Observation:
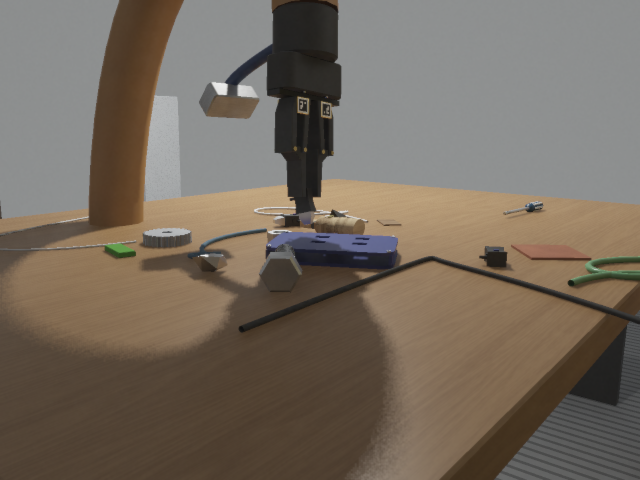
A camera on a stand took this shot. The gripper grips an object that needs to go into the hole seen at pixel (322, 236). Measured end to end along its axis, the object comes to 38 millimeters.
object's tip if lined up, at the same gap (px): (322, 225)
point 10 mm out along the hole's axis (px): (322, 227)

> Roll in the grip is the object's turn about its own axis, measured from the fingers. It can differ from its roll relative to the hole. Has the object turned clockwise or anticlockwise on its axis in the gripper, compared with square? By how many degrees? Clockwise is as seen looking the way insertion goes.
Hard to tell from this view: somewhere between 9.0 deg anticlockwise and 44.0 deg anticlockwise. I'd look again from closer, or from another side.
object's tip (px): (308, 224)

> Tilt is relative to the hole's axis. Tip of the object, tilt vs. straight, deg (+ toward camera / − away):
12.8°

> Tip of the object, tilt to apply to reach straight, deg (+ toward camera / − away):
-12.8°
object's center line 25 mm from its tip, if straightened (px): (308, 201)
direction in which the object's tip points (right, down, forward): [0.18, 0.98, -0.02]

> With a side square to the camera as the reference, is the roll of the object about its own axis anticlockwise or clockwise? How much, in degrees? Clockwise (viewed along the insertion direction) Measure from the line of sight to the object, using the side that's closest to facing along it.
Can't tell exactly from this view: somewhere between 30.0 deg clockwise and 6.0 deg anticlockwise. I'd look again from closer, or from another side.

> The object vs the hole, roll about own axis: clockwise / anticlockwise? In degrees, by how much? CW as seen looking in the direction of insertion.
Unclear from this view: probably between 27.0 deg clockwise and 9.0 deg anticlockwise. I'd look again from closer, or from another side.

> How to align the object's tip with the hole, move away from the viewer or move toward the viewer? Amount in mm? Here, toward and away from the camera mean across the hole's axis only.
Hard to tell from this view: probably between 18 mm toward and 5 mm away. A closer look or another angle would help.
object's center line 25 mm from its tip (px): (304, 201)
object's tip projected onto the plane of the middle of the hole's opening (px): (308, 236)
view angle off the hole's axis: 79.0 deg

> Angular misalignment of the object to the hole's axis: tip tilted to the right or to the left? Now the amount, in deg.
right, 10.8 deg
